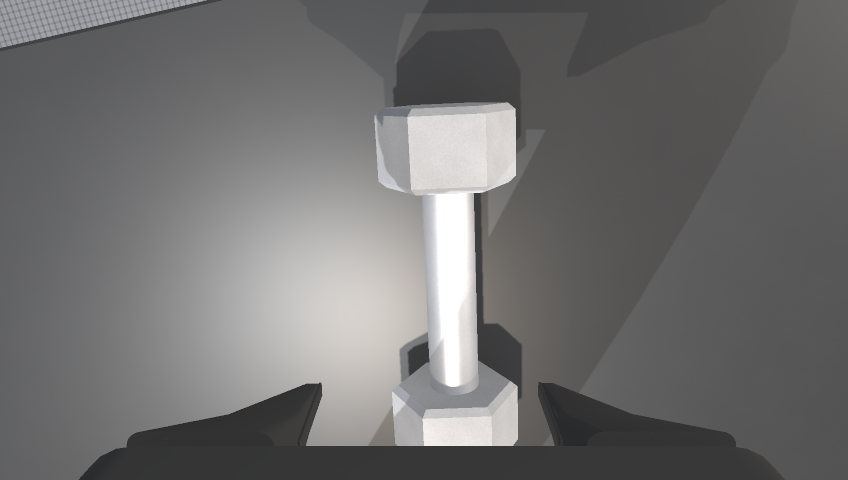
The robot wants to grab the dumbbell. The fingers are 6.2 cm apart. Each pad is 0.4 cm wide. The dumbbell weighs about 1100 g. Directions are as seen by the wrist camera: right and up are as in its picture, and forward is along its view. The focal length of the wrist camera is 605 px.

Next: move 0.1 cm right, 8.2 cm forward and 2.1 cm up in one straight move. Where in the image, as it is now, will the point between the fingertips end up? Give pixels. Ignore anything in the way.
(429, 291)

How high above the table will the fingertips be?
6.0 cm

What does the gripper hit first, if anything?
Nothing

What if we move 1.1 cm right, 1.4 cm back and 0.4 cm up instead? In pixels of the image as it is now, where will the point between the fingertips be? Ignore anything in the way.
(471, 385)

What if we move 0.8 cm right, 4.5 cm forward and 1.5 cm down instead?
(451, 400)

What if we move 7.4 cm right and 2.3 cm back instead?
(728, 411)

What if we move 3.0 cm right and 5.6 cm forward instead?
(507, 352)

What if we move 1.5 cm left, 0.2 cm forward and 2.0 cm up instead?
(376, 317)

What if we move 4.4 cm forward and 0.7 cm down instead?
(428, 379)

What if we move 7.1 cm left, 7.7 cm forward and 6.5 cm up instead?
(255, 186)
